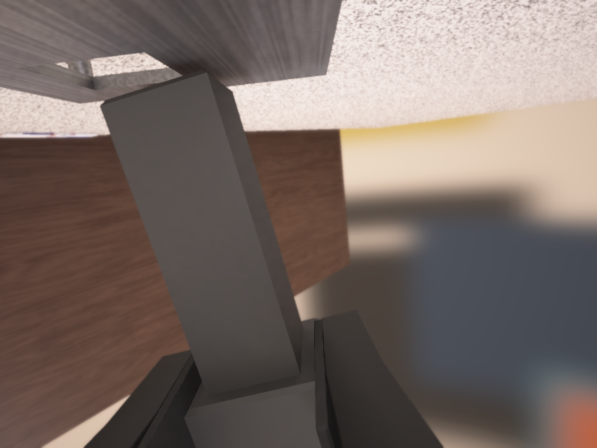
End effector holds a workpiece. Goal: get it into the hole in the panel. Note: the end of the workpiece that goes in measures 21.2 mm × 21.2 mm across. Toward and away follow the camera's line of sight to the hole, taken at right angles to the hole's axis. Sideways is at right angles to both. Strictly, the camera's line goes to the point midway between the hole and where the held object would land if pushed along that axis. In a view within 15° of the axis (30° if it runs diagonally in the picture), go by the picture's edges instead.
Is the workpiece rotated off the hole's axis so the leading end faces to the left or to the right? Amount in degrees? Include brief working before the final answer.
Leading end at (172, 93)
50 mm back along its center line: (243, 305)
If it were straight, that would be at (208, 311)
The difference has a component of 33.7 px to the right
At about 4.29 px/mm, that's 33.7 / 4.29 = 7.9 mm
Its rear end leans asin(7.9 / 50) = 9° that way, so its leading end points to the left
So: left, 9°
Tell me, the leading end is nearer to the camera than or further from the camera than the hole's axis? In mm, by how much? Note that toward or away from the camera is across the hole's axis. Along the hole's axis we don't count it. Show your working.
Leading end at (172, 93), hole at (115, 74)
Gap along the axis ≈ 3.4 mm
Pushed straight in, it lands at (170, 76)
Its miss has a component of 3.1 px further from the camera
Scale that way ≈ 1.2 px/mm
Offset = 3.1 / 1.2 = 2.6 mm
So: further, 2.6 mm
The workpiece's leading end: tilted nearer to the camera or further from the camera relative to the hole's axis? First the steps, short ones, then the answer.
If it were straight, the workpiece would be seen about 80° from end-on
It's seen about 77° from end-on
Its rear end leans 80 - 77 = 3° nearer to the camera, so its leading end points further from the camera
So: further
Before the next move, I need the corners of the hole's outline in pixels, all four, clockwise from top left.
(17, 68), (144, 52), (188, 79), (95, 90)
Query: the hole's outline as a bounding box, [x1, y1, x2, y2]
[17, 52, 188, 90]
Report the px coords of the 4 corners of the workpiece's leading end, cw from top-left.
(105, 100), (201, 69), (226, 87), (151, 111)
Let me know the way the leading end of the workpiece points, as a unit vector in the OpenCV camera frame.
[-0.27, -0.94, -0.19]
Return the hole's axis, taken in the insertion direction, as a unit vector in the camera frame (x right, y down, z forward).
[-0.10, -0.98, -0.20]
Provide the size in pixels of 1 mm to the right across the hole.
5.7
